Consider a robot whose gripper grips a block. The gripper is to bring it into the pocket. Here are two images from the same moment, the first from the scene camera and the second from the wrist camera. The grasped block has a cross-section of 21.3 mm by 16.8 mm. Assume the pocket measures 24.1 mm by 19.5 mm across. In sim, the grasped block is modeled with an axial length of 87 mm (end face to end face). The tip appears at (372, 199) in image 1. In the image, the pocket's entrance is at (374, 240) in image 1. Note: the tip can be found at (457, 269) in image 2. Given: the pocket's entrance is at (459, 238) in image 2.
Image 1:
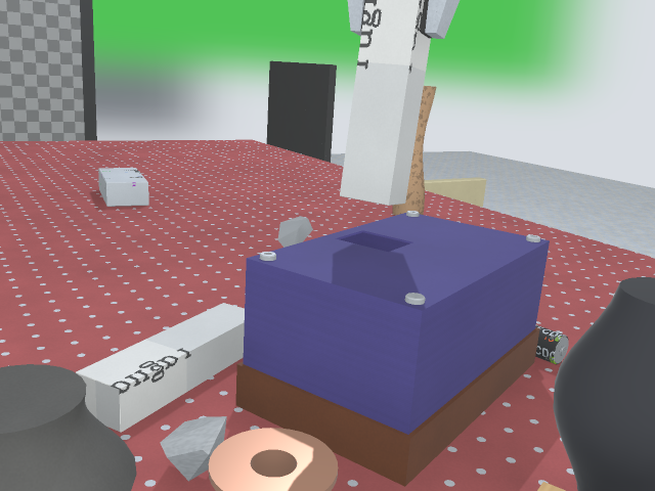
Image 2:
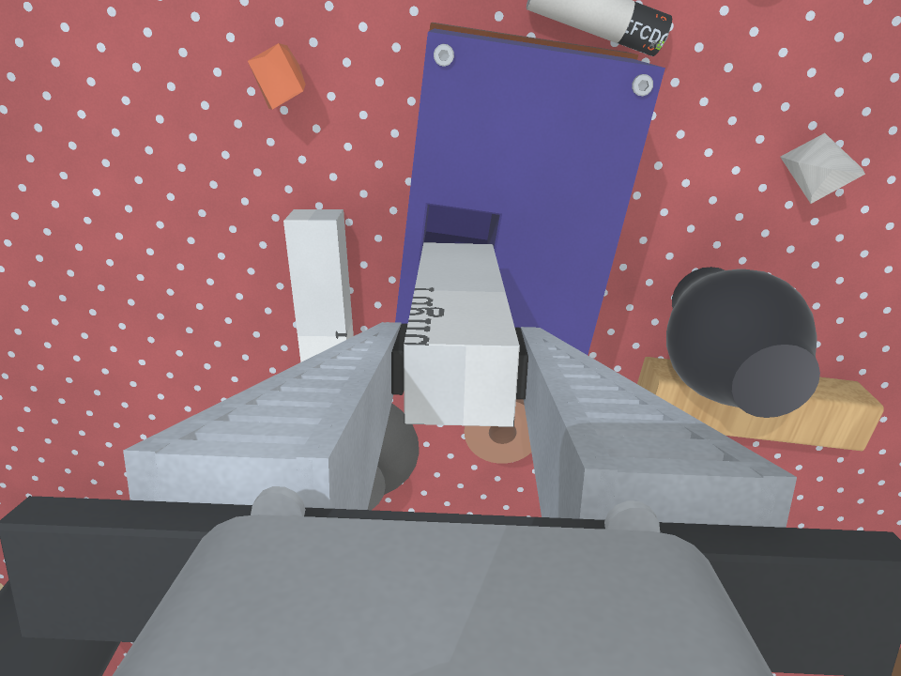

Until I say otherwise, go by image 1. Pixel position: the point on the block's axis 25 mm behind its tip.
(381, 136)
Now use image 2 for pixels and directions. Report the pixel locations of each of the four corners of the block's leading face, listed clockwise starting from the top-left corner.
(423, 242), (492, 244), (490, 296), (423, 294)
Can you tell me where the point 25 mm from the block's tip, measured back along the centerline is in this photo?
(457, 292)
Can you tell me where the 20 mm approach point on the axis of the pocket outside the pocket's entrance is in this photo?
(458, 258)
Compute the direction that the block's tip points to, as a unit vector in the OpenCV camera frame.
[0.01, -0.36, 0.93]
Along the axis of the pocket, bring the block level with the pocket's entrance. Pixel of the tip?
(458, 251)
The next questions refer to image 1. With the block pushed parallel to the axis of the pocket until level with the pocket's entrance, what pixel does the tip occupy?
(369, 242)
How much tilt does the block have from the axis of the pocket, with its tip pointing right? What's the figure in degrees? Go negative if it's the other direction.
-3
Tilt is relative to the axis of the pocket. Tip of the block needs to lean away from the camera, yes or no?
Yes
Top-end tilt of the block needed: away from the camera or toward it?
The top end needs tilting 5° toward the camera.
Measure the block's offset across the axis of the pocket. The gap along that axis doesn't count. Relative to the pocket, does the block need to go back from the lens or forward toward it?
Back from the lens, 3.9 mm.
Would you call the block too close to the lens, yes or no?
Yes
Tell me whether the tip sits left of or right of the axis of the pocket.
left
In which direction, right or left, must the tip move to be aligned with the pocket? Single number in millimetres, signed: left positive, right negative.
-2.2
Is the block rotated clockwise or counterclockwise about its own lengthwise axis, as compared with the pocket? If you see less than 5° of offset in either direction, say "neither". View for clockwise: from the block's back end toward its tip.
counterclockwise
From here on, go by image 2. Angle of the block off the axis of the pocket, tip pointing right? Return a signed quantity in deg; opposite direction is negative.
-1
